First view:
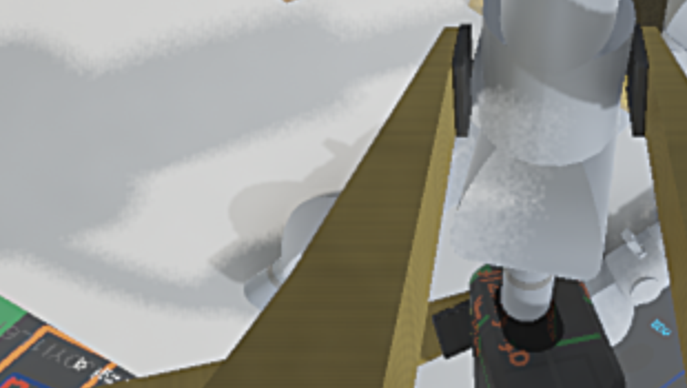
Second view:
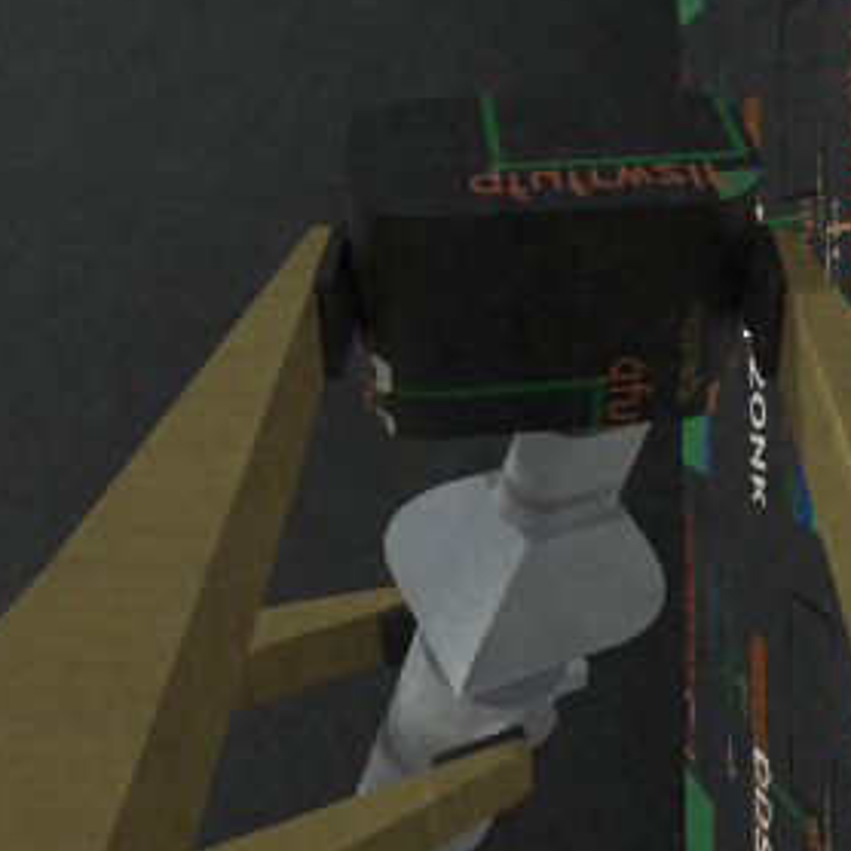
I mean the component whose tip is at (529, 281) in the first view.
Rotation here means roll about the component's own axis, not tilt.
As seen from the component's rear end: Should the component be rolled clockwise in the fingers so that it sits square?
No
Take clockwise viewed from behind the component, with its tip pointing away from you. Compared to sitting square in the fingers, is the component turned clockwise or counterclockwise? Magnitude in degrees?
9° clockwise
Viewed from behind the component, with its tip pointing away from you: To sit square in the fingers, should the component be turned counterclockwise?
Yes
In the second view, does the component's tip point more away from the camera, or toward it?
Toward
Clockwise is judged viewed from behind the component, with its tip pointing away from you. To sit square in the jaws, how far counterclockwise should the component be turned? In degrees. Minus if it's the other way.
9
